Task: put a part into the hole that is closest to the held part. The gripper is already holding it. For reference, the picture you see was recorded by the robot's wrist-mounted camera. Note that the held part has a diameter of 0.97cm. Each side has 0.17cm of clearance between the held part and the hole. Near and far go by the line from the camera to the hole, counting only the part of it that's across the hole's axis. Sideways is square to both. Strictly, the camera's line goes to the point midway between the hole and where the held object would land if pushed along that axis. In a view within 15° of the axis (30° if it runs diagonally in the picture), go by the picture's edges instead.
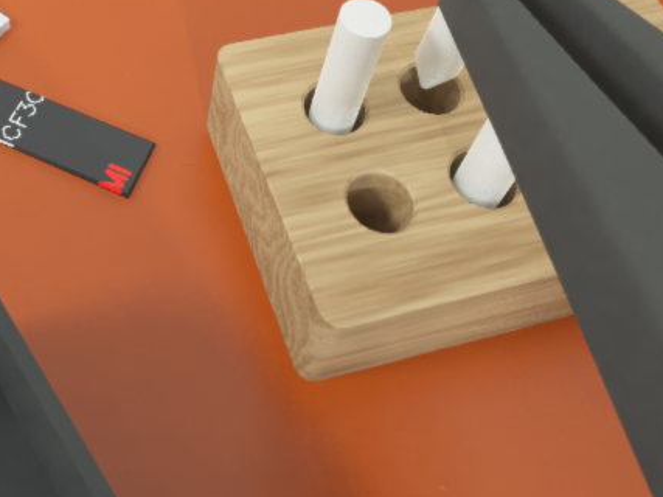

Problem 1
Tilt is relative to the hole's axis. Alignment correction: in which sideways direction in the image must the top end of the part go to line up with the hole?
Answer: Left

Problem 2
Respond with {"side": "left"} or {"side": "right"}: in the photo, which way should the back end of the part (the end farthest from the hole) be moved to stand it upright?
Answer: {"side": "left"}

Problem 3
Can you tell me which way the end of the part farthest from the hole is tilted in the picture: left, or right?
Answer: Right

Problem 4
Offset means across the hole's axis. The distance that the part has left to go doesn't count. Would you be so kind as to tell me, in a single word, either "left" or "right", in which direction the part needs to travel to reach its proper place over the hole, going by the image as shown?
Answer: right

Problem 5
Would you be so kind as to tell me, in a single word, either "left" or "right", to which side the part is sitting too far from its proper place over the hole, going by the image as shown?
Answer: left
